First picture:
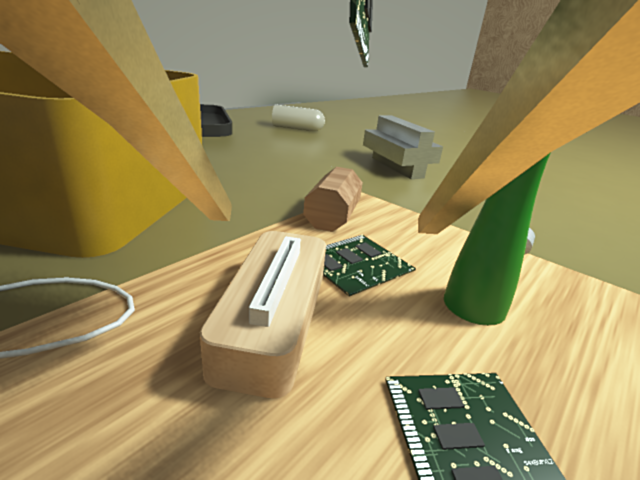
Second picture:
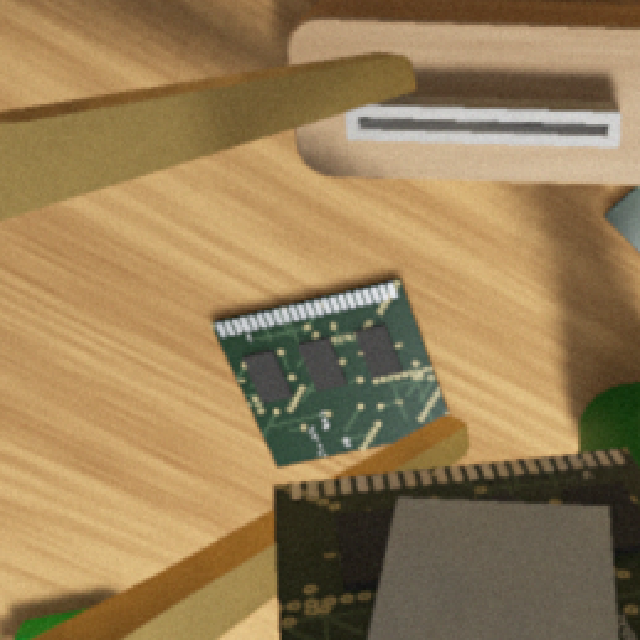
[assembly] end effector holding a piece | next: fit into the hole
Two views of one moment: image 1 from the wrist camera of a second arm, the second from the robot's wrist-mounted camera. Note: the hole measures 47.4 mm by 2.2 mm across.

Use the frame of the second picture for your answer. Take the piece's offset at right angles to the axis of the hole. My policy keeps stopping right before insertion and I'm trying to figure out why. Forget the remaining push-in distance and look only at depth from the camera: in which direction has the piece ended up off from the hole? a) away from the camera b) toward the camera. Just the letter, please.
a
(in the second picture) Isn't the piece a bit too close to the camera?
No
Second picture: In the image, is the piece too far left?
No
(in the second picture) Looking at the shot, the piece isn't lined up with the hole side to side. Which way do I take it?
Left
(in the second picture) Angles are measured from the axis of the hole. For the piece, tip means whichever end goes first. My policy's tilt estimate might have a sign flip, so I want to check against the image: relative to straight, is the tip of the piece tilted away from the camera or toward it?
The tip is tilted away from the camera.
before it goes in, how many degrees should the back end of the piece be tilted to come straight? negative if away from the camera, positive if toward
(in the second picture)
-8°
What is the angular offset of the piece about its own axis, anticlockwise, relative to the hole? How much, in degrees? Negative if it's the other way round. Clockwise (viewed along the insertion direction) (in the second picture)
-2
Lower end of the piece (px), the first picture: (360, 49)
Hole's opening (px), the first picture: (278, 268)
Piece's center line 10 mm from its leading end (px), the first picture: (361, 11)
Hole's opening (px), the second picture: (483, 126)
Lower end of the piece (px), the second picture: (458, 470)
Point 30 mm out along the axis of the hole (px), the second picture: (472, 184)
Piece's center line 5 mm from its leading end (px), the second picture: (465, 490)
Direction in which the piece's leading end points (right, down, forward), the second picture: [-0.30, -0.35, 0.89]
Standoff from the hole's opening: 7.82 cm
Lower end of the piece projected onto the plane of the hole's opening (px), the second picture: (491, 229)
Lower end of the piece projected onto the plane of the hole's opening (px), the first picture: (333, 274)
